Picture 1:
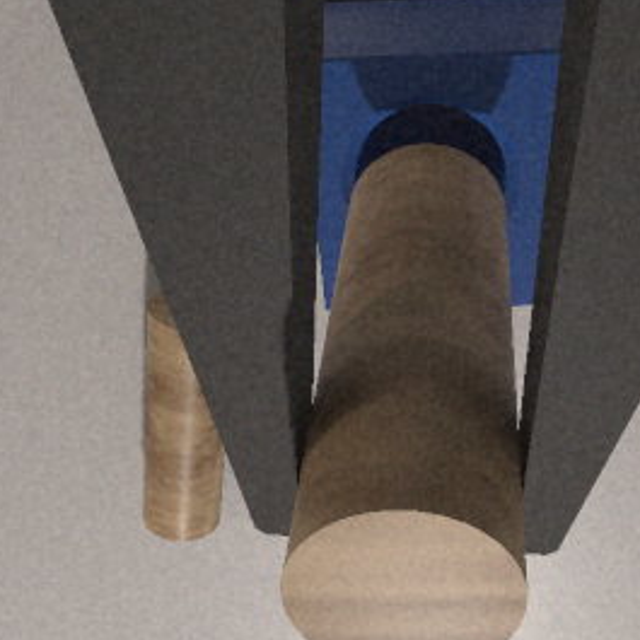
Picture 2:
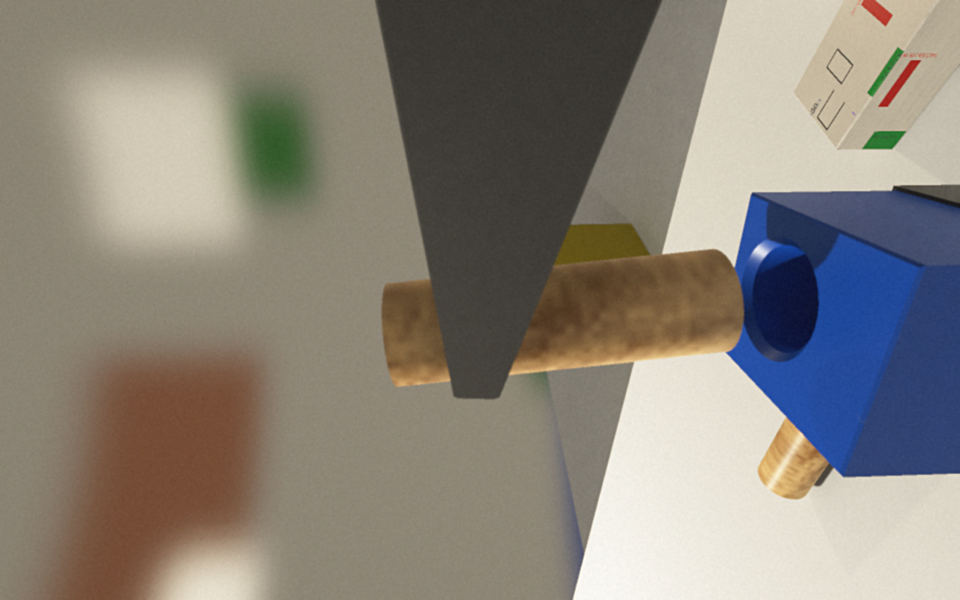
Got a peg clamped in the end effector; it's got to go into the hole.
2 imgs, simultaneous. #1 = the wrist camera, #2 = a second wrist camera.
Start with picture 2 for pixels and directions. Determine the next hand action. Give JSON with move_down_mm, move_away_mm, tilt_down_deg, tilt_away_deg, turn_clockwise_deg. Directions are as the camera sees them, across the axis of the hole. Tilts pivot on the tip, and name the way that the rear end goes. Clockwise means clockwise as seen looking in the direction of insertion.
{"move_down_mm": 0.0, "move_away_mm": 0.0, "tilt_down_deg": -5, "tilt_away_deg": -2, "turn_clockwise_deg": 0}
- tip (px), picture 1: [427, 217]
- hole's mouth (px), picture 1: [430, 183]
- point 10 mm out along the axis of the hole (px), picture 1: [428, 207]
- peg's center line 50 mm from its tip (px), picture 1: [414, 431]
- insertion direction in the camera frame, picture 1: [0.04, -0.56, 0.83]
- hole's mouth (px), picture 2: [774, 299]
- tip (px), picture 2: [716, 300]
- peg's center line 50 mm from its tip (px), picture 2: [499, 323]
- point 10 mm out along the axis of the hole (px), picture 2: [732, 300]
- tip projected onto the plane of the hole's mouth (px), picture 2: [774, 299]
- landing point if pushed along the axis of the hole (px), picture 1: [430, 183]
